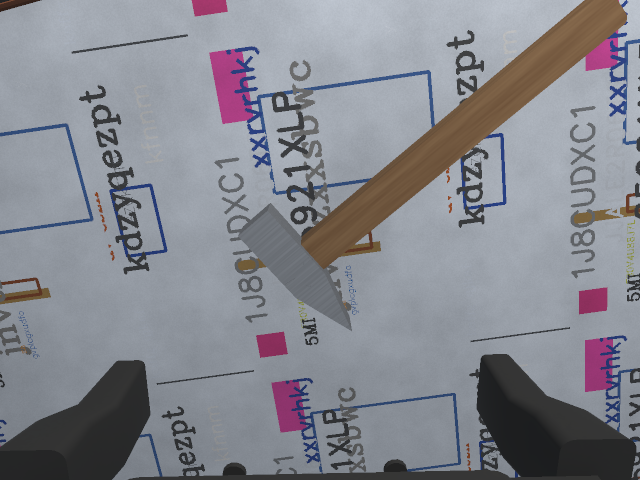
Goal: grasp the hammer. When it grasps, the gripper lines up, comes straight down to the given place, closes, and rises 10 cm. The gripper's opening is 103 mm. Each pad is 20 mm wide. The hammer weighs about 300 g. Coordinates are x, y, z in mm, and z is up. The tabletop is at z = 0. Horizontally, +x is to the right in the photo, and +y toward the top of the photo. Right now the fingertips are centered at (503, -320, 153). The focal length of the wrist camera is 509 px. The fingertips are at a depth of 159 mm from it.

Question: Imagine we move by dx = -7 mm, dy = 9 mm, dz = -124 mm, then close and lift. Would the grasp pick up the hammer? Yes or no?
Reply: No

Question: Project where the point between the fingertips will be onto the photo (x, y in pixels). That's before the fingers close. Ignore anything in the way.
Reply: (299, 246)

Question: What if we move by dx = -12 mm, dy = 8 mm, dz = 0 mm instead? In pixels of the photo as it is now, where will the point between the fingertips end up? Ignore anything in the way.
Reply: (273, 363)

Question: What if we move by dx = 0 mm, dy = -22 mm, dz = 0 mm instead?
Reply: (314, 447)
